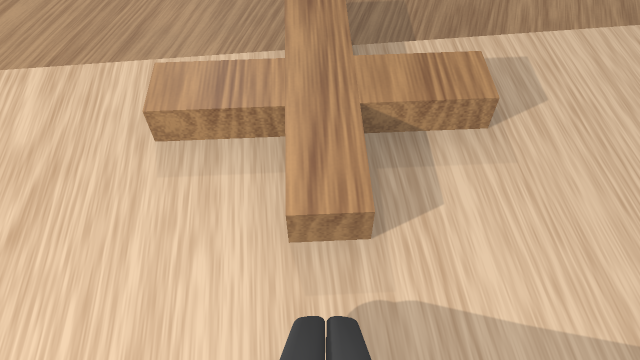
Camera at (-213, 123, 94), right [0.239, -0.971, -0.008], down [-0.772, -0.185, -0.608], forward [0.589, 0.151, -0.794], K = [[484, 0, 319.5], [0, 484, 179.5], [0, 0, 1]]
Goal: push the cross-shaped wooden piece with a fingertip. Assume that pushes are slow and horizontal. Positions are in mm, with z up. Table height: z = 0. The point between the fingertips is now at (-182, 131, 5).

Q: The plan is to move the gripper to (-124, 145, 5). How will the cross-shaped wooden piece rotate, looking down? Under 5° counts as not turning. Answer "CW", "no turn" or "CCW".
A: no turn

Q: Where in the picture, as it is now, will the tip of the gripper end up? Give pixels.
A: (322, 107)
